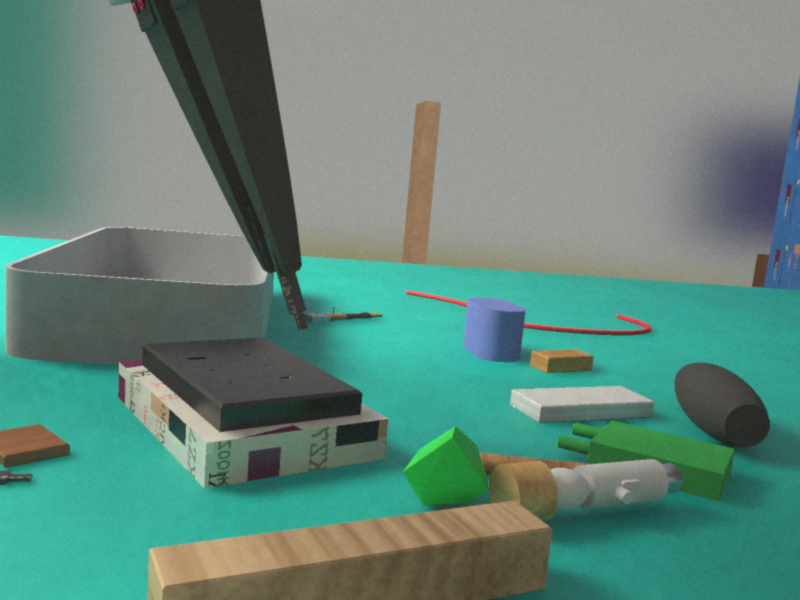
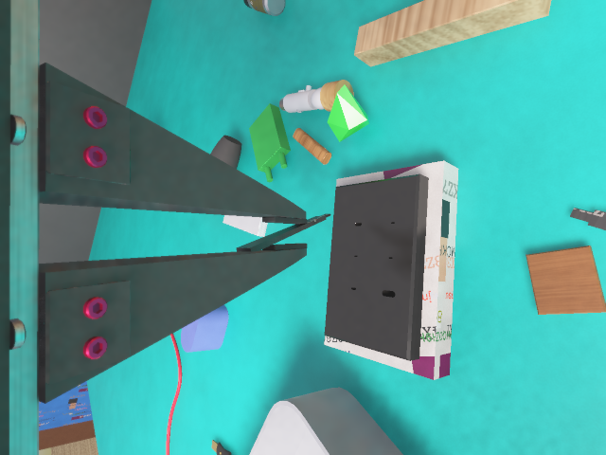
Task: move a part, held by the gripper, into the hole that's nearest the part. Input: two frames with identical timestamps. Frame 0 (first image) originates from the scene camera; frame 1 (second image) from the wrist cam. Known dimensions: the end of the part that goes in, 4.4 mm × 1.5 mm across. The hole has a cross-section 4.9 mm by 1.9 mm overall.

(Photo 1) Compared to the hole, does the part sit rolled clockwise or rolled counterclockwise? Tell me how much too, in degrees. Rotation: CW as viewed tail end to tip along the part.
Hard to tell from this view: somewhere between 16 degrees clockwise and 16 degrees counterclockwise. A closer look or another angle would help.
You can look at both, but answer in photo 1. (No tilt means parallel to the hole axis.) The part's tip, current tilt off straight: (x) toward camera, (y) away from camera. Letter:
x
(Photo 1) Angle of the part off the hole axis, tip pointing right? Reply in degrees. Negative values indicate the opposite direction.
20
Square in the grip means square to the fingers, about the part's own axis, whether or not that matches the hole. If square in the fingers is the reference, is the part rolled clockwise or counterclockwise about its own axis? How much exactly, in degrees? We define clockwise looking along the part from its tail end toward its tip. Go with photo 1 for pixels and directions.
Can't tell exactly from this view: probably between 21 degrees clockwise and 12 degrees counterclockwise. A closer look or another angle would help.
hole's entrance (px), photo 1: [285, 377]
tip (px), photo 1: [303, 329]
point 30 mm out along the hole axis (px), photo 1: [290, 306]
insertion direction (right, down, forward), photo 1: [-0.09, 0.98, 0.17]
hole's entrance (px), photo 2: [358, 224]
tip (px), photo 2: [327, 214]
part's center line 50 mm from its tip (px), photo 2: [270, 239]
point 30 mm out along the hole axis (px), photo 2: [322, 216]
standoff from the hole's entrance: 21 mm
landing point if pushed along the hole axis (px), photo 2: [351, 220]
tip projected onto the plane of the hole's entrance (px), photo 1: [300, 378]
